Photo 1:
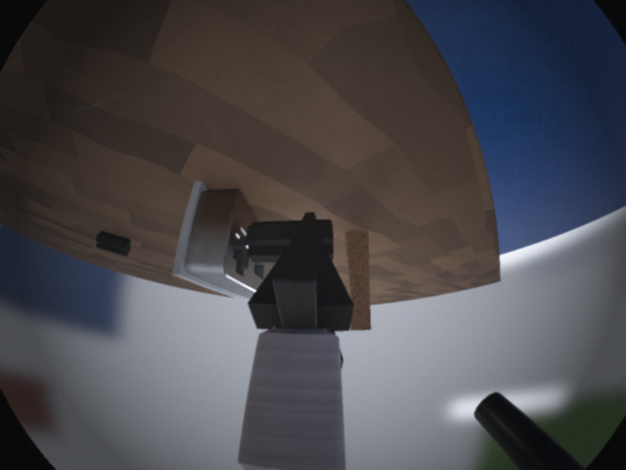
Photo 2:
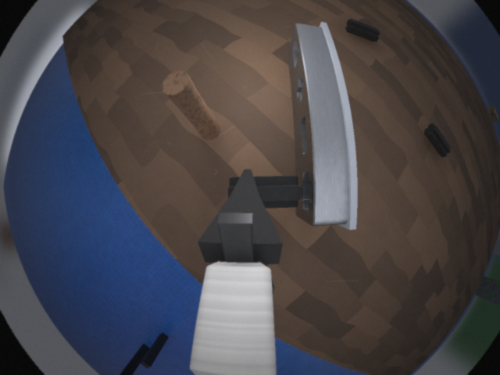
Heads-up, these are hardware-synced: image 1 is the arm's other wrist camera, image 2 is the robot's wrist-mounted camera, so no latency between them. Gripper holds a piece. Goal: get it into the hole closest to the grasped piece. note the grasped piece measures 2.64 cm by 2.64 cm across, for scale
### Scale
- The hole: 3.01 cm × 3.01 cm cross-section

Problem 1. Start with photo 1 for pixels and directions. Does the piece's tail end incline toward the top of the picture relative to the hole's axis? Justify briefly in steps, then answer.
Leading end at (251, 242)
50 mm back along its center line: (321, 240)
If it were straight, that would be at (321, 242)
The difference has a component of 2.2 px toward the top of the picture
At about 1.46 px/mm, that's 2.2 / 1.46 = 1.5 mm
Its tail end leans asin(1.5 / 50) = 2° that way, so its leading end points toward the bottom of the picture
Answer: Yes
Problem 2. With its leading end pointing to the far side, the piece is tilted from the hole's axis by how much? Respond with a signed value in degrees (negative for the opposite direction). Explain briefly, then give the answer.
If it were straight, the piece would be seen about 72° from end-on
It's seen about 71° from end-on
Its tail end leans 72 - 71 = 1° to the near side, so its leading end points to the far side
Answer: 1
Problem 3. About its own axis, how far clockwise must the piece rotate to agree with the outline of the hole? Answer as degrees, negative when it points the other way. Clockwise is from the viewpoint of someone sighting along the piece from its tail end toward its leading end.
-7
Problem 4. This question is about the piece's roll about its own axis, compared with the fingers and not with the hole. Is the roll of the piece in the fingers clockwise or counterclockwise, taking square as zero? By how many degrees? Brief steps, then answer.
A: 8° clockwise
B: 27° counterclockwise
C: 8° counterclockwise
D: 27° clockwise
Across its leading end, its midline runs from (249, 257) to (253, 227)
Square in the fingers, that would run from (246, 252) to (255, 232)
So it's rolled about 27° counterclockwise
Answer: B
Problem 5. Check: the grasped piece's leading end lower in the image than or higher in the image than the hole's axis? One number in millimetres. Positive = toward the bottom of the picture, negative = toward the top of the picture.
-7.7
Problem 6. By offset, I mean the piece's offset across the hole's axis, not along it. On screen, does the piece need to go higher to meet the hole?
No
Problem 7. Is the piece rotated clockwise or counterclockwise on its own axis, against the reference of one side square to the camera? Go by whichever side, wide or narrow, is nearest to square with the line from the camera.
Clockwise
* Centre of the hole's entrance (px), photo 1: (242, 252)
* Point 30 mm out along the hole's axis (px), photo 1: (283, 253)
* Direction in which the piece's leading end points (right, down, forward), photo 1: [-1.00, 0.03, 0.01]
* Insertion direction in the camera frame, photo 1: [-1.00, 0.00, 0.00]
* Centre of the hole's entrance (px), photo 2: (305, 191)
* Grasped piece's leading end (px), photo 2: (296, 190)
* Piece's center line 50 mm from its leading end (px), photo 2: (239, 192)
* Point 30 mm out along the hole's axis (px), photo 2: (270, 191)
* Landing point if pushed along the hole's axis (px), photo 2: (303, 190)
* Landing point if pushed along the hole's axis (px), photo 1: (243, 241)
